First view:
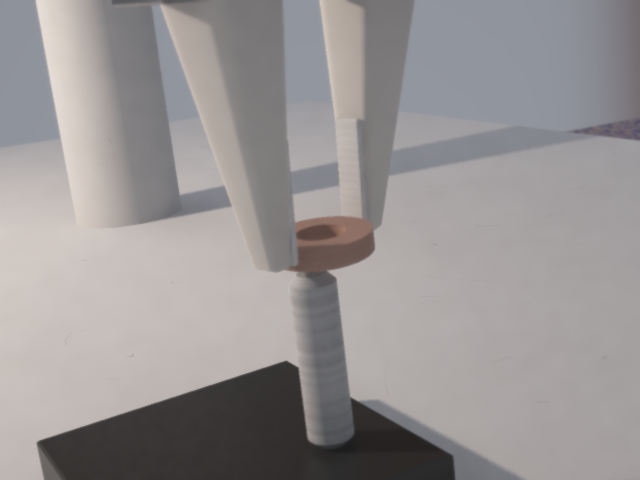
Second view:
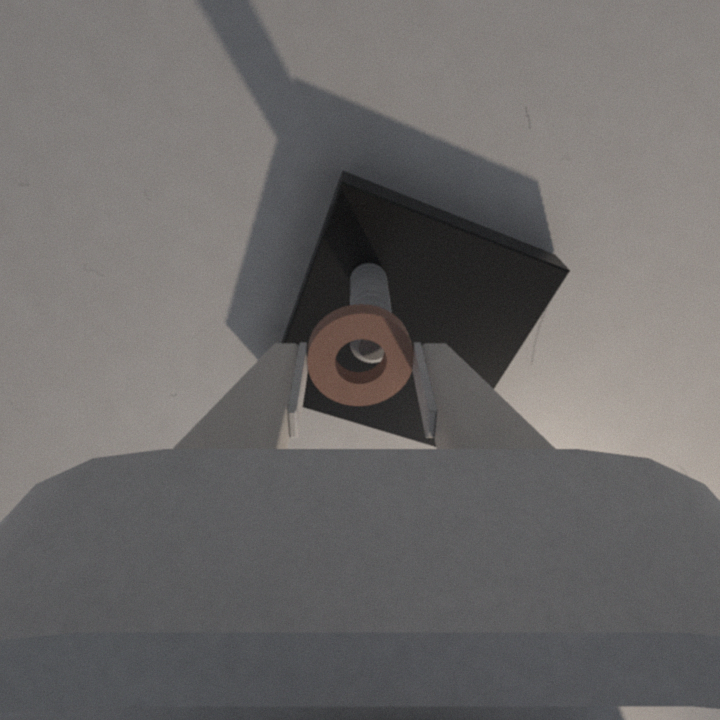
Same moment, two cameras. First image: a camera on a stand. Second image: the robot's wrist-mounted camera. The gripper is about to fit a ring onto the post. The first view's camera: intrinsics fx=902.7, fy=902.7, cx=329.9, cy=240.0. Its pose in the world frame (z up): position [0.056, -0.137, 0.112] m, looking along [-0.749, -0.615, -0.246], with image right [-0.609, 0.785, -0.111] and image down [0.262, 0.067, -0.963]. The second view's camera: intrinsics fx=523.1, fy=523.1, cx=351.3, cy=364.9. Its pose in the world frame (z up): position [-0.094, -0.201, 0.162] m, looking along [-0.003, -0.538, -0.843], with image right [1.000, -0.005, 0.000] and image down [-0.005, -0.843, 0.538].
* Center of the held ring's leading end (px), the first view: [323, 253]
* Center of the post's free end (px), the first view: [311, 273]
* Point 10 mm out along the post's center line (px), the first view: [305, 229]
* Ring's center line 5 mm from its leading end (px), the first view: [320, 232]
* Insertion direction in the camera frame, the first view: [0.11, 0.96, 0.25]
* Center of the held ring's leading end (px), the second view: [359, 350]
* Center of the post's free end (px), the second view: [373, 347]
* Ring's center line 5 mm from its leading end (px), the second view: [360, 362]
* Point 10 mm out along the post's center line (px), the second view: [374, 371]
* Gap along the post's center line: 3.6 mm
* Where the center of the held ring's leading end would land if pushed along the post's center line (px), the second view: [359, 342]
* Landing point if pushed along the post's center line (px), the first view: [324, 269]

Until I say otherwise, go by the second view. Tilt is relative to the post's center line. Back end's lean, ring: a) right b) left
a

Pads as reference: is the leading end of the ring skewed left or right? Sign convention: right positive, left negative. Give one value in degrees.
-3.2

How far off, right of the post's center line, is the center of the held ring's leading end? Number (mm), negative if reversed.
-3.2

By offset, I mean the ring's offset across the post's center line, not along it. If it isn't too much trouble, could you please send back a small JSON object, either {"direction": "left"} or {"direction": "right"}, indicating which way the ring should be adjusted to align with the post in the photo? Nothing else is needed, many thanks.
{"direction": "right"}

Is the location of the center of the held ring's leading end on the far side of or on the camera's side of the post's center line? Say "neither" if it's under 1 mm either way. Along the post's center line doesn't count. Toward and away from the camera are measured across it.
Camera's side

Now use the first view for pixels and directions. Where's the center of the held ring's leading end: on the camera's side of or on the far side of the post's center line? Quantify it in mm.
Far side, 1.6 mm

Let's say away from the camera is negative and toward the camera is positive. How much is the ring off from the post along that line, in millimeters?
-1.6 mm

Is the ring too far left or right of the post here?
right

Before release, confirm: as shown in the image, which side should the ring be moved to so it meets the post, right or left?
Left

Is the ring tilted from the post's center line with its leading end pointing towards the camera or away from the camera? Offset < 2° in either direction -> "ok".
Away

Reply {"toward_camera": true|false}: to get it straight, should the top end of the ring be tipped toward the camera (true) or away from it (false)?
{"toward_camera": false}
